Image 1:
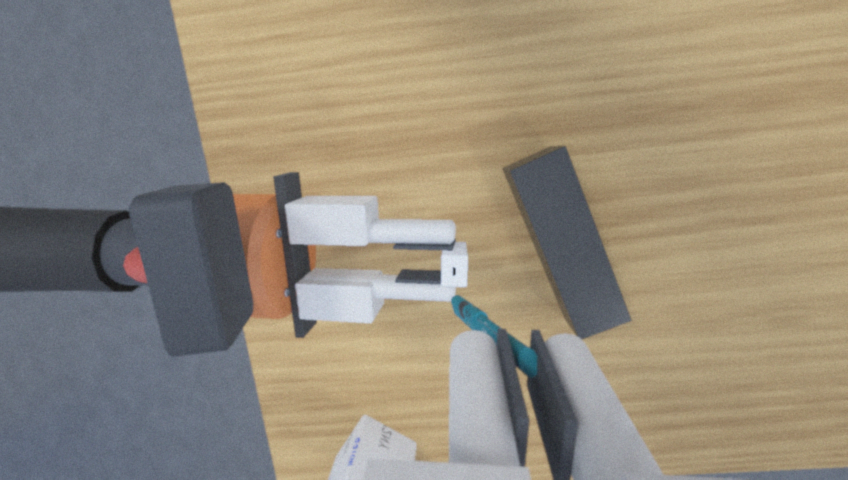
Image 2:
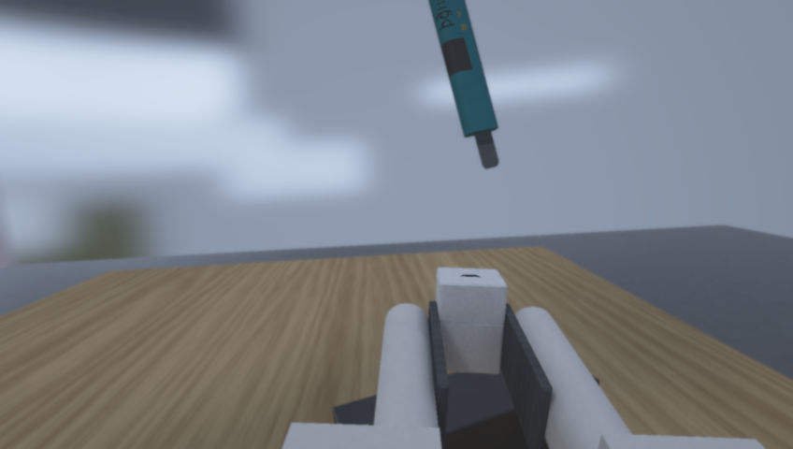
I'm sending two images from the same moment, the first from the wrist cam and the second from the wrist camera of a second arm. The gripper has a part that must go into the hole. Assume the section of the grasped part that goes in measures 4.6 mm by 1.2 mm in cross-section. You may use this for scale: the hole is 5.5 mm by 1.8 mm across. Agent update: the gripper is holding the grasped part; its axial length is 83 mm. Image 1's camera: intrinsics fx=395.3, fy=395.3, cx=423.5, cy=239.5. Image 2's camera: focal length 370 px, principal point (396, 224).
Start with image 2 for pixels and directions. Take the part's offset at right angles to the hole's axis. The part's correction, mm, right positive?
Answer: -3.2 mm

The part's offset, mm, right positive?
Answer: 3.2 mm

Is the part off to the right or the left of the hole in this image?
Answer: The right

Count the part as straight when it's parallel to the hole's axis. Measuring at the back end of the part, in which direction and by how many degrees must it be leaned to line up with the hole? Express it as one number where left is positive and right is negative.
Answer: -18.0°

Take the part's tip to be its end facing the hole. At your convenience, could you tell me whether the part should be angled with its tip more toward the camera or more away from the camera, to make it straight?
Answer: Away
